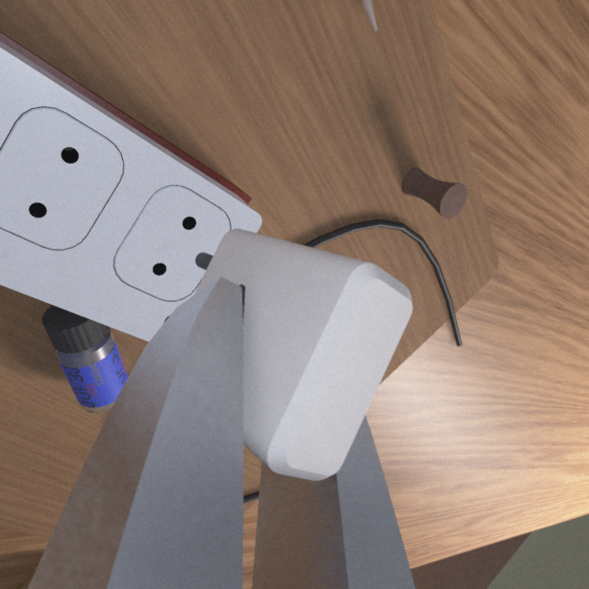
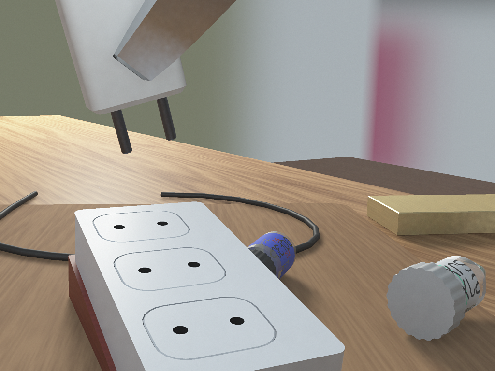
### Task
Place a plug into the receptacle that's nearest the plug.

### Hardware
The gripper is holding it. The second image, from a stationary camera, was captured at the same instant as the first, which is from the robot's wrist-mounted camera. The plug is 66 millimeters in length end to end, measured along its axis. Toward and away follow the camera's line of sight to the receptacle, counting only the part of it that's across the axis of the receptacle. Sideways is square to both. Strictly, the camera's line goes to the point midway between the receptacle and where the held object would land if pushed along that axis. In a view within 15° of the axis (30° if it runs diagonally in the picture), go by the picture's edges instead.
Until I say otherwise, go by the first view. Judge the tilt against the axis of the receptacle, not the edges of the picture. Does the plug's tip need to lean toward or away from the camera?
It needs to lean toward the camera.
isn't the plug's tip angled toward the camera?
no
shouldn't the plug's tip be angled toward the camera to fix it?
yes
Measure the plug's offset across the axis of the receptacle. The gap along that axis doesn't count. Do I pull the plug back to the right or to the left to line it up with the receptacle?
right
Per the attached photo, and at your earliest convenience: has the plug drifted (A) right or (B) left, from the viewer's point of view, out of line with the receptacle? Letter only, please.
B
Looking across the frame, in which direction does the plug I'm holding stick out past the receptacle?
To the left.
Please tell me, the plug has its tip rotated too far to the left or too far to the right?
Too far to the left.
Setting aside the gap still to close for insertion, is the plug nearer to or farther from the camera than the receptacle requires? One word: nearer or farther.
nearer
